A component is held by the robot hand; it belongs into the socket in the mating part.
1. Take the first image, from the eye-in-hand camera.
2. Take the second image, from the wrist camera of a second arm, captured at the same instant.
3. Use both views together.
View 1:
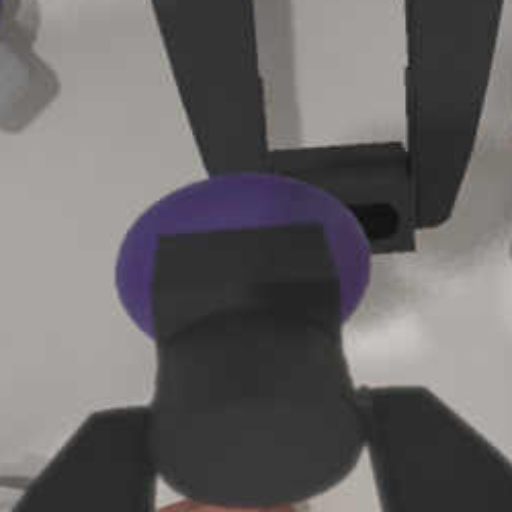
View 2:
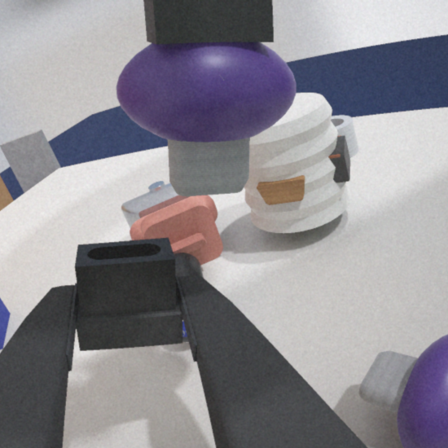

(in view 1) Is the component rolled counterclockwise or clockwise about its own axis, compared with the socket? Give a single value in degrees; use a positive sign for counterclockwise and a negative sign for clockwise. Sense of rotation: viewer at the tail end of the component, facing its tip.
0
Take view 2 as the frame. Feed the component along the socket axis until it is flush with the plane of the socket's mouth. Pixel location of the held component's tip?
(209, 258)
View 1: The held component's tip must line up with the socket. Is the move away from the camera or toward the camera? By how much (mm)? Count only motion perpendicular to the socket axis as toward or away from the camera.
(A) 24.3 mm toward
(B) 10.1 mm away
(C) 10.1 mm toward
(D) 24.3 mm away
B
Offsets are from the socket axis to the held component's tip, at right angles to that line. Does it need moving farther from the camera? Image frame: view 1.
Yes.
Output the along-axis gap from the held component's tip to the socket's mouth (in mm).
16.5 mm
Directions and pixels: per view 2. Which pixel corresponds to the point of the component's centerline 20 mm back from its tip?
(208, 98)
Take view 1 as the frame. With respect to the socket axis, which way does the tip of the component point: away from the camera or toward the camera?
away
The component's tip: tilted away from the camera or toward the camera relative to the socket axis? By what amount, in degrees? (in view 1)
away, 3°
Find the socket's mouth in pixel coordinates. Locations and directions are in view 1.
(349, 223)
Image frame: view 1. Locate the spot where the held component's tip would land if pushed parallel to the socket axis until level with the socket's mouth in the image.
(237, 192)
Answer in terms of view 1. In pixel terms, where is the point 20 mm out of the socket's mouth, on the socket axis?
(364, 266)
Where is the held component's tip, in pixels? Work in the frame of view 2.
(209, 190)
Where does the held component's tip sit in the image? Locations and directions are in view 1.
(239, 224)
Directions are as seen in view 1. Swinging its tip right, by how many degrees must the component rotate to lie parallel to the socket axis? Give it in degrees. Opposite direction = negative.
1
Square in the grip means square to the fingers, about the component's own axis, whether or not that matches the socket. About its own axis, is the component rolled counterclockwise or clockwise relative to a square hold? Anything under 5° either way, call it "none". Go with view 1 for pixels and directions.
none
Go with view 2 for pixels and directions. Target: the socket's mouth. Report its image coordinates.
(124, 251)
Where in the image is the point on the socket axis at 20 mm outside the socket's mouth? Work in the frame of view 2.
(117, 171)
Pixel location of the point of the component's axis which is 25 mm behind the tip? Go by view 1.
(243, 276)
